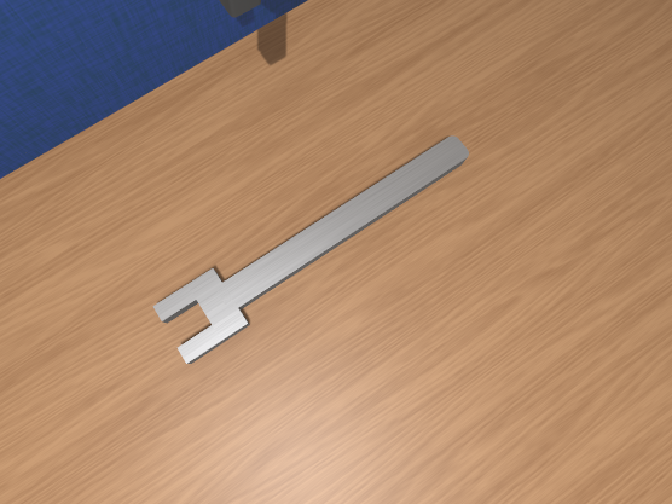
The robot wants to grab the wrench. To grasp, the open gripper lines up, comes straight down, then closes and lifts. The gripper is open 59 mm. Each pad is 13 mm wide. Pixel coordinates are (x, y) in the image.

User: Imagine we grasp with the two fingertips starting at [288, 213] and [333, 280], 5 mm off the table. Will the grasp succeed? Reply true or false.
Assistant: true
